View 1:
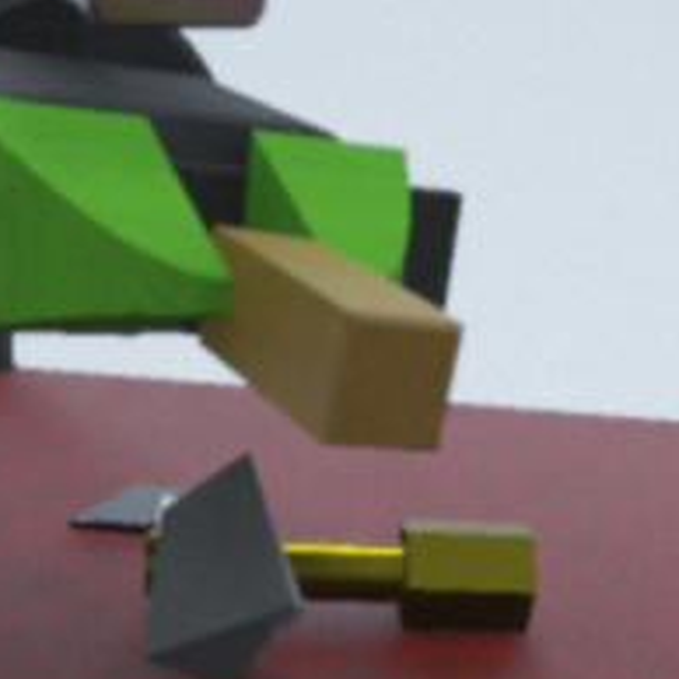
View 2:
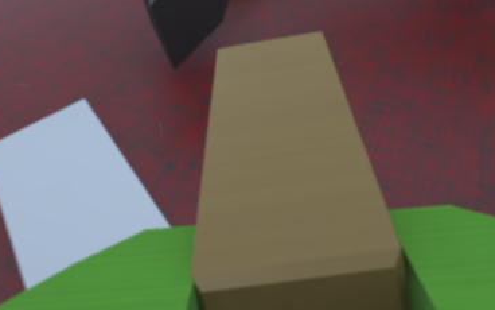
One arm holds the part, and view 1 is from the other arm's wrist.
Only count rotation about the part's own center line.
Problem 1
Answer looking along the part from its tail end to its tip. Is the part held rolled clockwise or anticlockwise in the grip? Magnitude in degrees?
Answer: anticlockwise, 4 degrees
